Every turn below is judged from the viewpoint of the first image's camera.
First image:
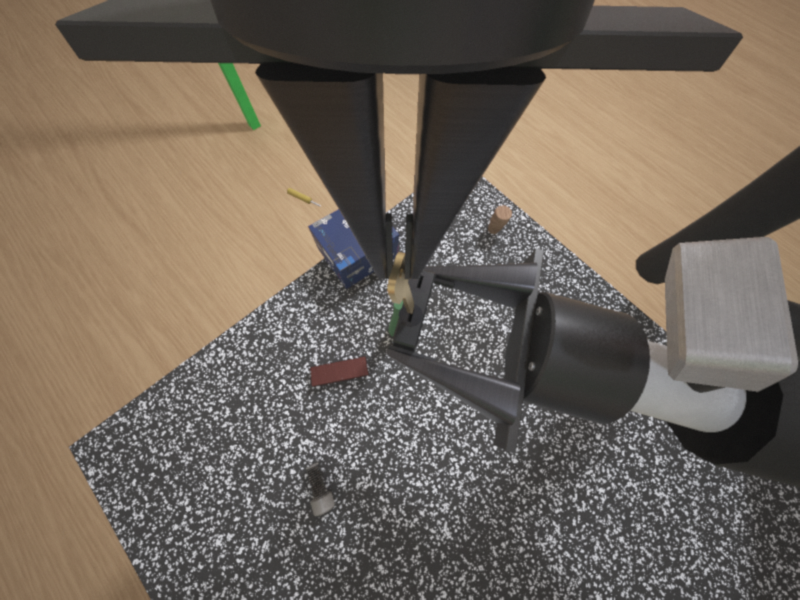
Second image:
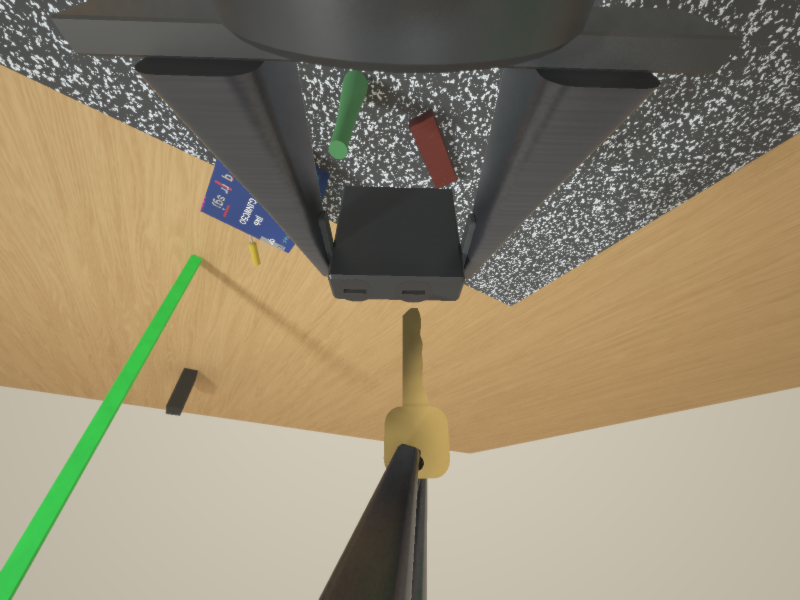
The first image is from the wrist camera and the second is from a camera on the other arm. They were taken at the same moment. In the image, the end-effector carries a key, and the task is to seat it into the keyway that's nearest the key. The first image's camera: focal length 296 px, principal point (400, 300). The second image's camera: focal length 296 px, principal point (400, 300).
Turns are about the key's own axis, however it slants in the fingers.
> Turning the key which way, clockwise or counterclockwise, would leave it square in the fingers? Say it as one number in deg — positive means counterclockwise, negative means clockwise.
+15.4
